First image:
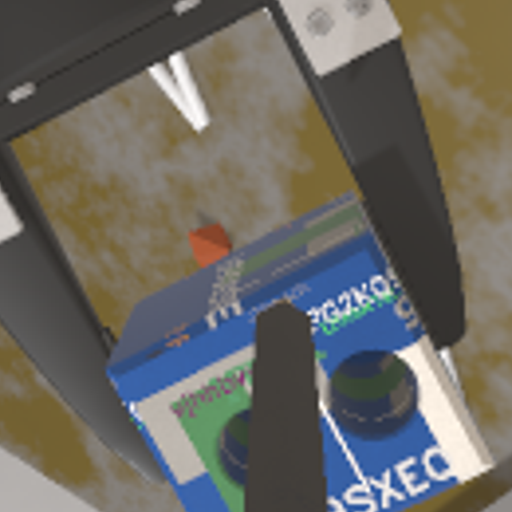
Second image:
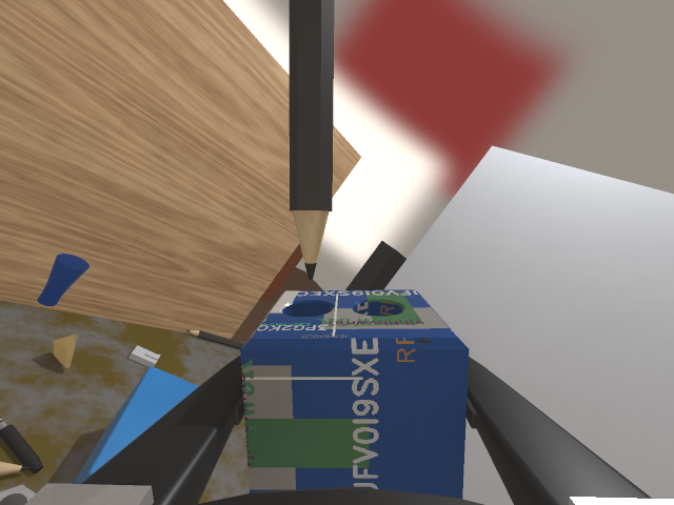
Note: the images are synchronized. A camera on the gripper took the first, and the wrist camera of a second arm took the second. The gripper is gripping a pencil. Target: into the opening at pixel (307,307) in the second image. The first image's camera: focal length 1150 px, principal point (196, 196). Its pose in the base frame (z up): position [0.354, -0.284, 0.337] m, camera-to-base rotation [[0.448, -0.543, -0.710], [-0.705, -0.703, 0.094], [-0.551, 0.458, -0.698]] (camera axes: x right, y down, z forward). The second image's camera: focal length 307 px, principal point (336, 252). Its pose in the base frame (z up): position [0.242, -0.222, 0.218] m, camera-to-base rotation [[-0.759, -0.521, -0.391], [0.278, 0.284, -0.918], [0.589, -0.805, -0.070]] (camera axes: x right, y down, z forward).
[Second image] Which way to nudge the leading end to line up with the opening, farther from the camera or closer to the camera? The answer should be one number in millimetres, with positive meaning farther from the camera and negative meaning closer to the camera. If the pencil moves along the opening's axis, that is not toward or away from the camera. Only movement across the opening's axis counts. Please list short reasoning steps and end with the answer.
The second image: leading end at (310, 279), opening at (307, 307)
The first image: leading end at (282, 299), opening at (374, 394)
Let g be the gap along the axis, d the offset away from the second image's camera, and s the offset to the right in the second image
s ≈ 1.1 mm
In the second image it looks 6.4 mm out along the axis: 0.95 g + 0.31 d = 6.4
In the first image it looks -18.4 mm out along the axis: 0.33 g + 0.88 d + 0.33 s = -18.4
Solving: g = 15.6 mm, d = -27.2 mm
Final answer: 27.2

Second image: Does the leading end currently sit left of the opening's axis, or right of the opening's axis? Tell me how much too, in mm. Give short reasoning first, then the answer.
Leading end at (310, 279), opening at (307, 307)
Gap along the axis ≈ 15.5 mm
Pushed straight in, it lands at (312, 342)
Its miss has a component of 4.0 px right
Scale that way ≈ 3.55 px/mm
Offset = 4.0 / 3.55 = 1.1 mm
Final answer: right, 1.1 mm

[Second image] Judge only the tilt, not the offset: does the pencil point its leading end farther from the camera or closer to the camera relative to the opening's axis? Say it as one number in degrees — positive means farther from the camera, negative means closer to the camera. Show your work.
If it were straight, the pencil would be seen about 77° from end-on
It's seen about 79° from end-on
Its back end leans 79 - 77 = 2° farther from the camera, so its leading end points closer to the camera
Final answer: -2

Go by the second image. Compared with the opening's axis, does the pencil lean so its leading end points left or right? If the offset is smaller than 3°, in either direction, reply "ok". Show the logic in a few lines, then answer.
Leading end at (310, 279)
50 mm back along its center line: (311, 52)
If it were straight, that would be at (303, 47)
The difference has a component of 7.9 px right
At about 4.69 px/mm, that's 7.9 / 4.69 = 1.7 mm
Its back end leans asin(1.7 / 50) = 2° that way, so its leading end points left
Final answer: ok

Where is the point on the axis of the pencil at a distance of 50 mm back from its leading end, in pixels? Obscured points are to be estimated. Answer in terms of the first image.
(284, 420)

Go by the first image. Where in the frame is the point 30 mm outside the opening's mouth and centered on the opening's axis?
(391, 458)

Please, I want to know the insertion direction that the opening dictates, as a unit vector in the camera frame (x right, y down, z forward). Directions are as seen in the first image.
[0.06, -0.16, 0.98]

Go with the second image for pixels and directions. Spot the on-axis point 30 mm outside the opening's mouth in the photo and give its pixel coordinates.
(304, 215)

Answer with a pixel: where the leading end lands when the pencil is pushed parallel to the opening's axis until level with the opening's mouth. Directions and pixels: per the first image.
(282, 278)

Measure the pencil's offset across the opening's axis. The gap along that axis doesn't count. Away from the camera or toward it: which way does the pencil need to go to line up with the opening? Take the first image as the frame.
away

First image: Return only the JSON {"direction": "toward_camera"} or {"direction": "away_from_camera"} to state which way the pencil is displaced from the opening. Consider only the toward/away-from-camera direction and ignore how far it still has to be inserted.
{"direction": "toward_camera"}

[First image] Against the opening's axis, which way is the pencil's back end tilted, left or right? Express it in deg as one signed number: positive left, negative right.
1
